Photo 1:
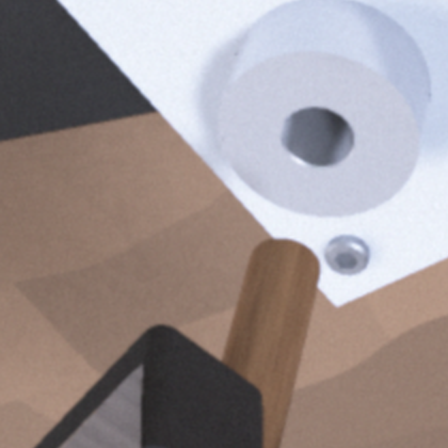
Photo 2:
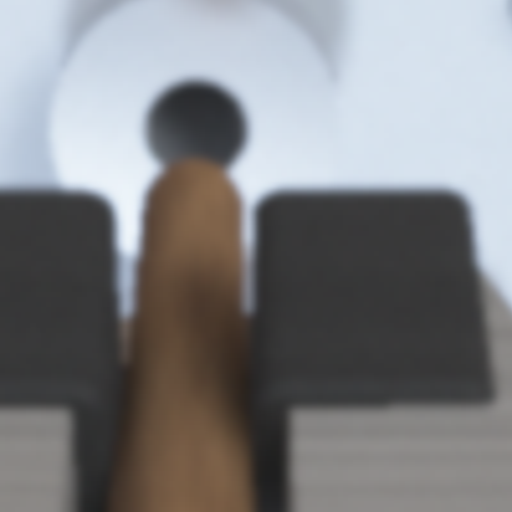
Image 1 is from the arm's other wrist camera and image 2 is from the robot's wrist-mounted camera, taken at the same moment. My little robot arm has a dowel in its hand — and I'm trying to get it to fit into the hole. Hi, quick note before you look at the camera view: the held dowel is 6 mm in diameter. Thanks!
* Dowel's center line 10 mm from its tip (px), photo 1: (263, 350)
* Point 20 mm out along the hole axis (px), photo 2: (189, 228)
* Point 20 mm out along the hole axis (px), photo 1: (280, 293)
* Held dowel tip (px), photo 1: (285, 265)
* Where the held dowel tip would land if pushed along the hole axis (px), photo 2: (198, 130)
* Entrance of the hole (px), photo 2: (196, 130)
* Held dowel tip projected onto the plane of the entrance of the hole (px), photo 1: (317, 137)
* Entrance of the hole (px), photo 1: (318, 138)
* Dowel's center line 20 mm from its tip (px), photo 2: (188, 332)

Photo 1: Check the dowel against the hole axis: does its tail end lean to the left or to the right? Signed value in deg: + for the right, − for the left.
0

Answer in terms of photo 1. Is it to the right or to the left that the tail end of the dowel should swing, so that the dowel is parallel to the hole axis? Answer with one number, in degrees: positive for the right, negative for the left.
0
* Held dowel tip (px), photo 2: (192, 211)
